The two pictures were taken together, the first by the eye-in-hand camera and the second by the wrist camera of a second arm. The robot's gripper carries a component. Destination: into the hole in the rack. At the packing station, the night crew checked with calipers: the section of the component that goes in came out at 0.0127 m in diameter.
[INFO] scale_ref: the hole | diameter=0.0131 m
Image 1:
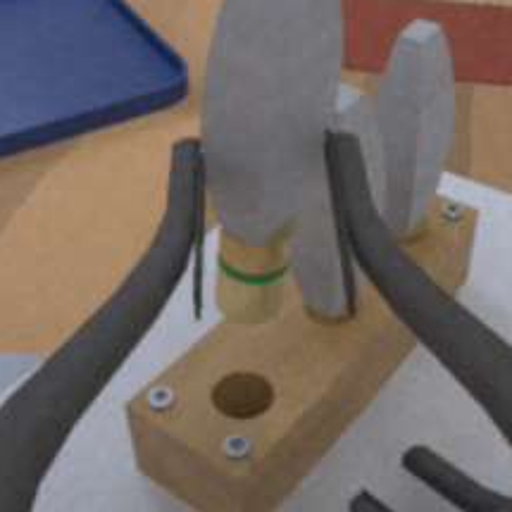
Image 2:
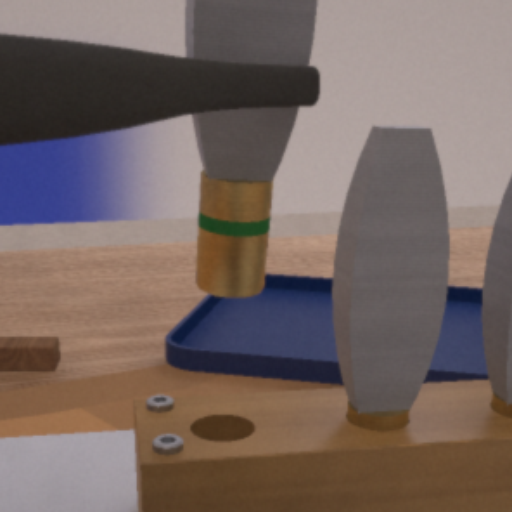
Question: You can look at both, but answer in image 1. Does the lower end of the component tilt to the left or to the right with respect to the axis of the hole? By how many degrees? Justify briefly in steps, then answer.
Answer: Lower end at (248, 300)
50 mm back along its center line: (274, 74)
If it were straight, that would be at (239, 70)
The difference has a component of 34.1 px to the right
At about 6.63 px/mm, that's 34.1 / 6.63 = 5.1 mm
Its rear end leans asin(5.1 / 50) = 6° that way, so its lower end points to the left
=> Left, 6 deg
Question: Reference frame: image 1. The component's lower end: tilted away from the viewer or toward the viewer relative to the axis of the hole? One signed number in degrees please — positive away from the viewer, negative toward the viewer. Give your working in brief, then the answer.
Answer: If it were straight, the component would be seen about 44° from end-on
It's seen about 43° from end-on
Its rear end leans 44 - 43 = 1° toward the viewer, so its lower end points away from the viewer
=> 1
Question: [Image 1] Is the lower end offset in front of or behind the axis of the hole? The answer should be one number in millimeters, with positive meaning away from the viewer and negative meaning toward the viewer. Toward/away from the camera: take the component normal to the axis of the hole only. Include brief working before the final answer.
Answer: Image 1: lower end at (248, 300), hole at (242, 395)
Image 2: lower end at (229, 286), hole at (222, 427)
Let g be the gap along the axis, d the offset away from image 1's camera, and s the offset to the right in image 1
s ≈ 1.8 mm
In image 1 it looks 17.6 mm out along the axis: 0.61 g + 0.79 d - 0.01 s = 17.6
In image 2 it looks 26.0 mm out along the axis: 0.91 g + 0.31 d - 0.28 s = 26.0
Solving: g = 29.2 mm, d = -0.3 mm
=> -0.3
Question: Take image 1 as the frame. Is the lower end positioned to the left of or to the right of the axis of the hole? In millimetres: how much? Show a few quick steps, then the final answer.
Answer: Lower end at (248, 300), hole at (242, 395)
Gap along the axis ≈ 29.2 mm
Pushed straight in, it lands at (251, 395)
Its miss has a component of 8.6 px to the right
Scale that way ≈ 4.89 px/mm
Offset = 8.6 / 4.89 = 1.8 mm
=> Right, 1.8 mm
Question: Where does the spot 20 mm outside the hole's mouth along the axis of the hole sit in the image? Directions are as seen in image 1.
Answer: (240, 333)
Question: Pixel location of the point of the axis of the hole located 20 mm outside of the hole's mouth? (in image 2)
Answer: (222, 331)
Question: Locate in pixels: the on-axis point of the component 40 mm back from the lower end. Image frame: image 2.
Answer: (246, 50)
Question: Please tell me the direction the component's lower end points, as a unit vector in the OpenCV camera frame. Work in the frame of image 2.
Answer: [-0.08, 0.89, 0.45]
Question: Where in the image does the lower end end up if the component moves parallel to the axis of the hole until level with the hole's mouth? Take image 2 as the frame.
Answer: (229, 430)
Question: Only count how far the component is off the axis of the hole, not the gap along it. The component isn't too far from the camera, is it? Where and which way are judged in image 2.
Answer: No, it isn't.
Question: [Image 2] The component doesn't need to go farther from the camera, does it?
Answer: Yes, it does.
